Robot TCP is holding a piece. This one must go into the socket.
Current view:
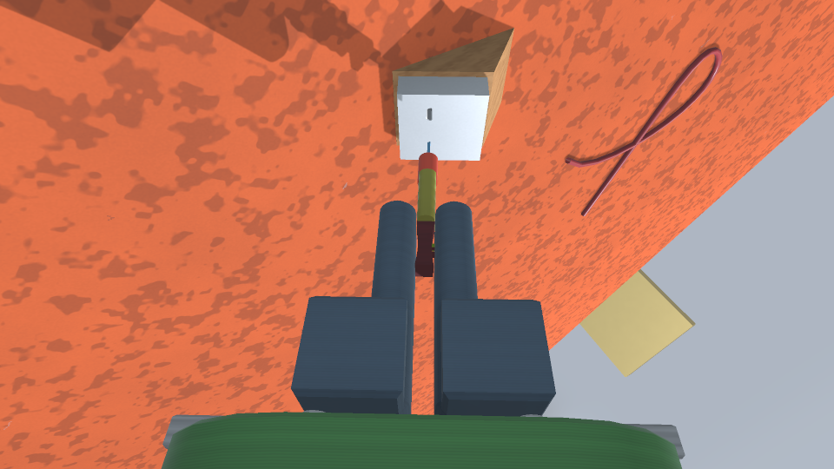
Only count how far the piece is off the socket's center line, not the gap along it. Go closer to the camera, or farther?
Closer.
